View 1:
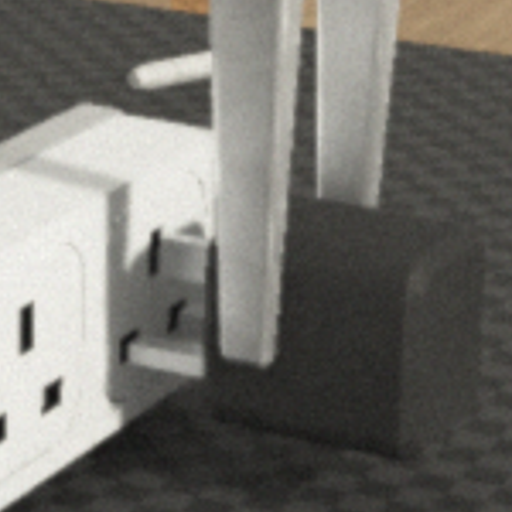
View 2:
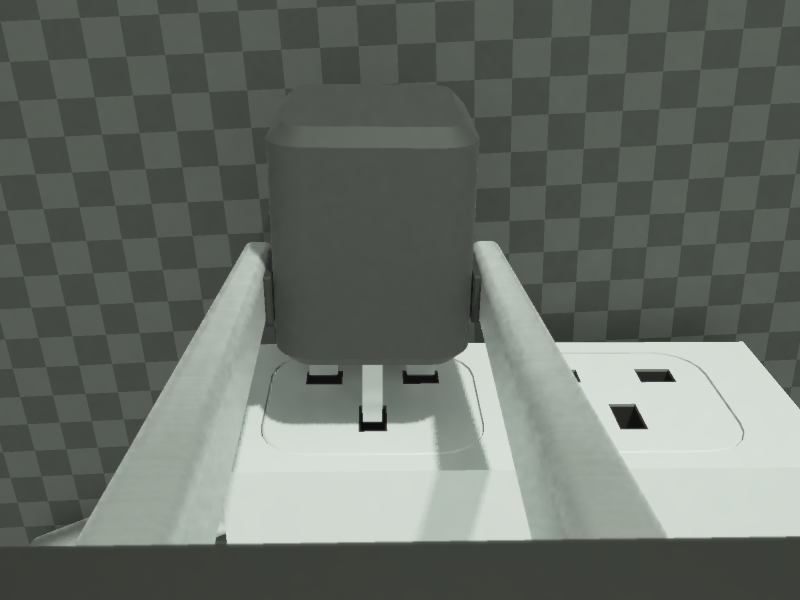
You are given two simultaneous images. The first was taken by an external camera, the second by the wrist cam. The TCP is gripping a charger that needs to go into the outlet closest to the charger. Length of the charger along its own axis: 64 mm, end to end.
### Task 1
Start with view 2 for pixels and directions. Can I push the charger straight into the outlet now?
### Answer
Yes. It's lined up and straight, so guide it straight in.

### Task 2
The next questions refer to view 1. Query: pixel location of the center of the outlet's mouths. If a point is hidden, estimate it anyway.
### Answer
x=154, y=286

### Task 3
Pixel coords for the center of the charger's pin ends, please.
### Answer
x=160, y=287

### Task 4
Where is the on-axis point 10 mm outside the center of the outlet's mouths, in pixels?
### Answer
x=198, y=295

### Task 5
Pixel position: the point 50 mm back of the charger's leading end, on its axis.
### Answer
x=387, y=332

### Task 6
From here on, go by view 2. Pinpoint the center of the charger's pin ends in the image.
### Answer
x=372, y=394

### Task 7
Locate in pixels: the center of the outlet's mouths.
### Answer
x=372, y=399

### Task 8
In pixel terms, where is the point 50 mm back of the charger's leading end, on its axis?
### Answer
x=372, y=173

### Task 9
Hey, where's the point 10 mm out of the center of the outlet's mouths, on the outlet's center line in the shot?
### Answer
x=372, y=359

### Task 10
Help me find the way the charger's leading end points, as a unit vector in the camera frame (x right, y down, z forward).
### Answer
[-0.01, 0.90, 0.43]

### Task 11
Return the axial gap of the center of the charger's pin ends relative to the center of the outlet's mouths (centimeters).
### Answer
0.1 cm

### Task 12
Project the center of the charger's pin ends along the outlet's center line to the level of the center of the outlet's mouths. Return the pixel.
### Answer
x=372, y=399

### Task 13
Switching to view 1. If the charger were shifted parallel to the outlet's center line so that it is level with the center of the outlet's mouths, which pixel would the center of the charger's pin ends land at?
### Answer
x=154, y=286
